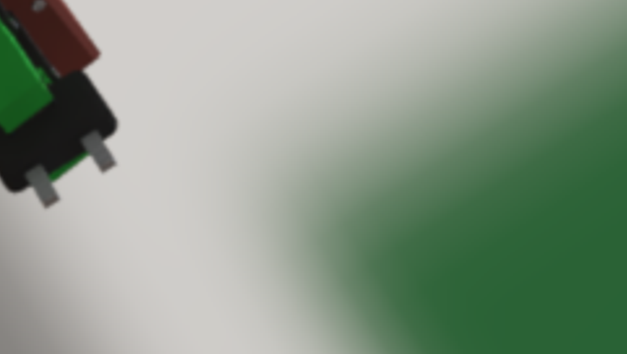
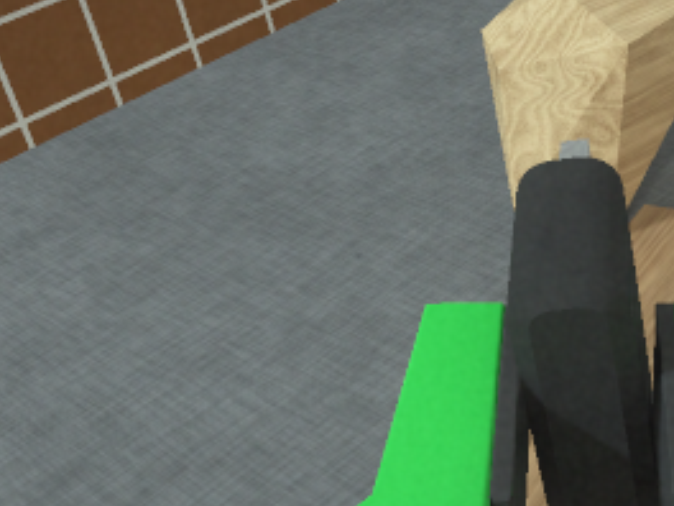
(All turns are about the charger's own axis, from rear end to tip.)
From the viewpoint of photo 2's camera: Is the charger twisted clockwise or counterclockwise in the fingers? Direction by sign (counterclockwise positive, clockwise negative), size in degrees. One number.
7
